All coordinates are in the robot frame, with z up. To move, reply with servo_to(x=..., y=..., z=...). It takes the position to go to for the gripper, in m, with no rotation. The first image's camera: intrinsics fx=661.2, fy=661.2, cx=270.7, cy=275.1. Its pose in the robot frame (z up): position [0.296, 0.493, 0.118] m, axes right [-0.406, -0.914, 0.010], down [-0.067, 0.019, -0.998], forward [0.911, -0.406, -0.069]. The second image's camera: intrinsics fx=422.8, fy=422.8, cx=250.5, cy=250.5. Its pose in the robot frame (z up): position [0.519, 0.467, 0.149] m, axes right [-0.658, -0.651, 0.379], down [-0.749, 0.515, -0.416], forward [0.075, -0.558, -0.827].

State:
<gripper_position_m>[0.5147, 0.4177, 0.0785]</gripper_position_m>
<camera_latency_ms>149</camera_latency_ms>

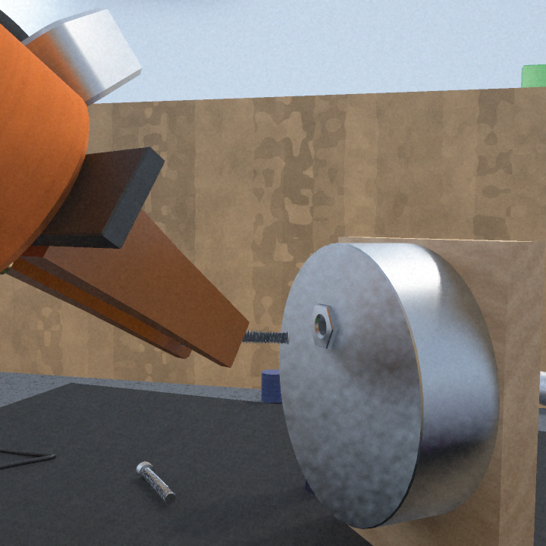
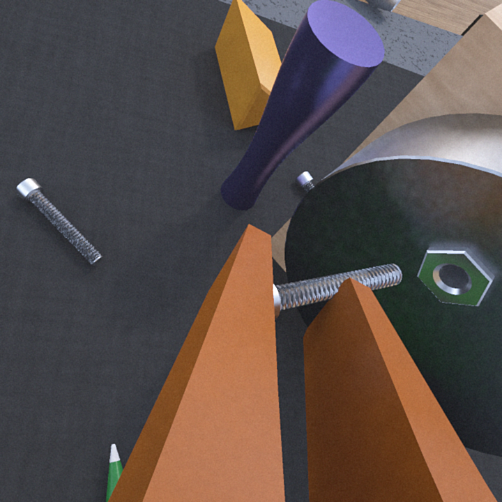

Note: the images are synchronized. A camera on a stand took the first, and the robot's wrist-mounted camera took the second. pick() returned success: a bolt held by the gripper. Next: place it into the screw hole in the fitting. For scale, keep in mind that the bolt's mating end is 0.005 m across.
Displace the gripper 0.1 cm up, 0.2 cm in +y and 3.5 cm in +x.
servo_to(x=0.5497, y=0.4197, z=0.0795)
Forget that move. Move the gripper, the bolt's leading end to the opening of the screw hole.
servo_to(x=0.5055, y=0.4105, z=0.0835)
